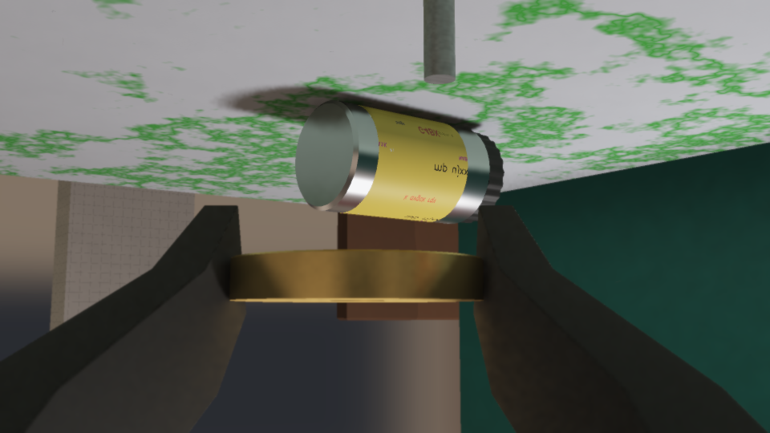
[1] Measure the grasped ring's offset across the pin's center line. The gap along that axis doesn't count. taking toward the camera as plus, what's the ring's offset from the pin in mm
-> +4.7 mm

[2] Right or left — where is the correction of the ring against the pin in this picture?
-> Right

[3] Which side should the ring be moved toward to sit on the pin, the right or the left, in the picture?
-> right

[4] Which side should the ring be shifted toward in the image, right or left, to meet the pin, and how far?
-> Right, 15.7 mm
